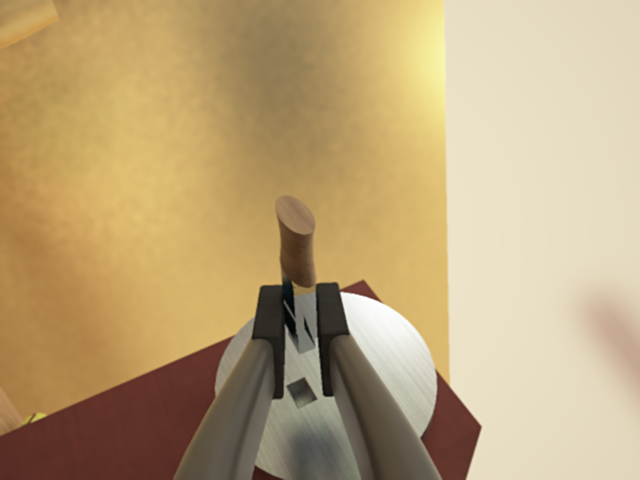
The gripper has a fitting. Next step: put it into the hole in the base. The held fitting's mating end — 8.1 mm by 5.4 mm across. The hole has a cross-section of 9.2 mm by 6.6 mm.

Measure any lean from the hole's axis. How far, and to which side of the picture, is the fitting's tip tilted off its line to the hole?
2° to the left
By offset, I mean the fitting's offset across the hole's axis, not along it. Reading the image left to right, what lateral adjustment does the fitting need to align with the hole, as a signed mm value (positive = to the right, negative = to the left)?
-2 mm
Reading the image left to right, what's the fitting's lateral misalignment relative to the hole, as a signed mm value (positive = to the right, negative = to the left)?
+2 mm
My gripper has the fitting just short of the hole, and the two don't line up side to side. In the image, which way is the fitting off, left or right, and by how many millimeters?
Right, 2 mm
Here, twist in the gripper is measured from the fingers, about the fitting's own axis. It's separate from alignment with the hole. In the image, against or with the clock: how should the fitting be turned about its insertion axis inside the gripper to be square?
with the clock
